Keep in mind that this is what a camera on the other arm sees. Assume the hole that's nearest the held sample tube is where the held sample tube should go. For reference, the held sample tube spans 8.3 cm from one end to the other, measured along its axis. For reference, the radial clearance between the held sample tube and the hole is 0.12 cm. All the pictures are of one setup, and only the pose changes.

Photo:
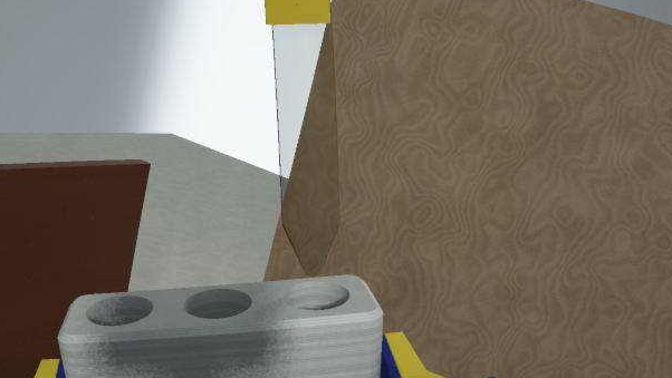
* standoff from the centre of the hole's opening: 3.4 mm

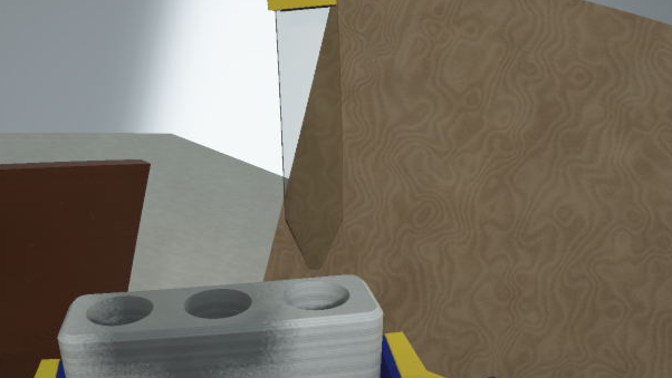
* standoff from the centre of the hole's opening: 5.6 mm

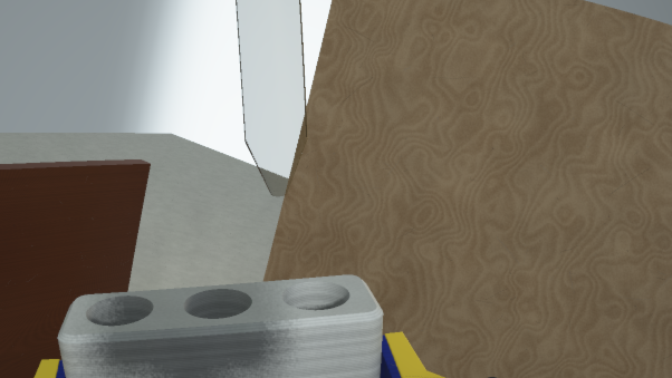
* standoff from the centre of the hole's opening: 26.5 mm

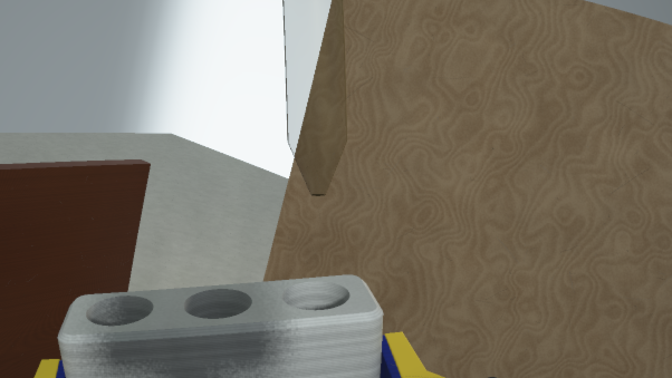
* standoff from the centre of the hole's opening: 24.5 mm

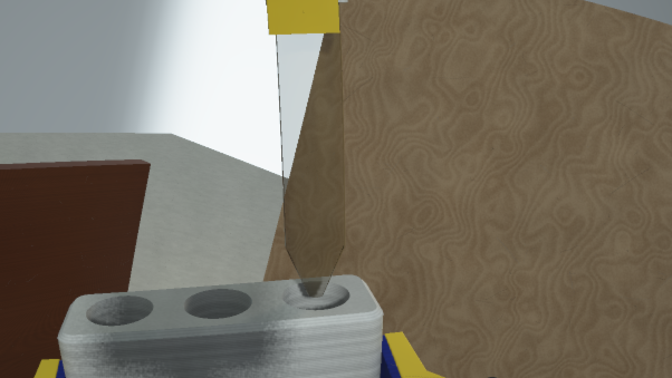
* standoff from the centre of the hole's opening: 0.1 mm

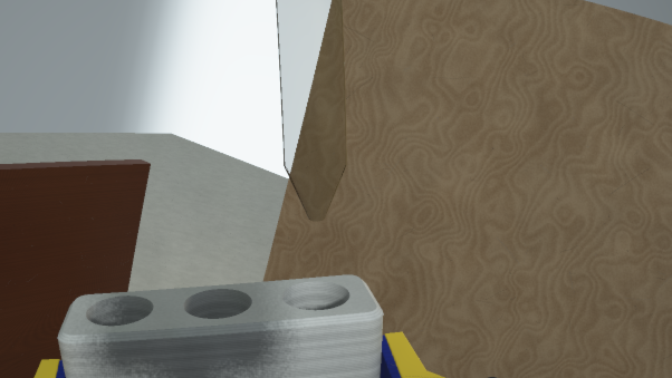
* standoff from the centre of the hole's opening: 20.7 mm

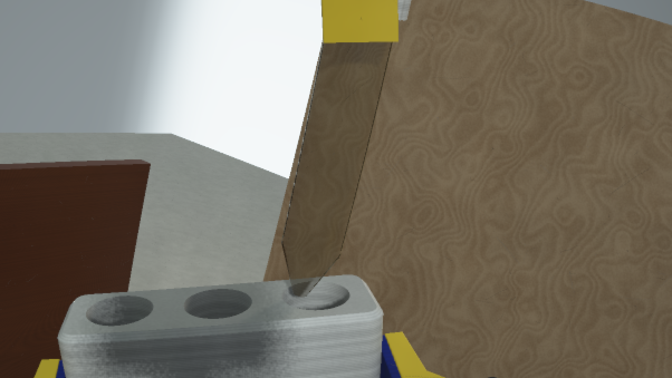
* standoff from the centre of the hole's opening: 0.6 mm

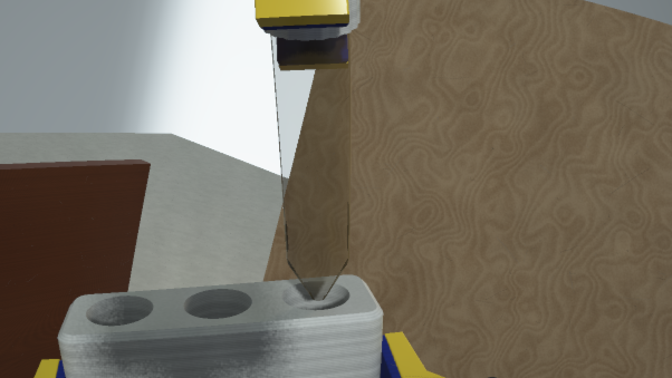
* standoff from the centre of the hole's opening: 0.8 mm
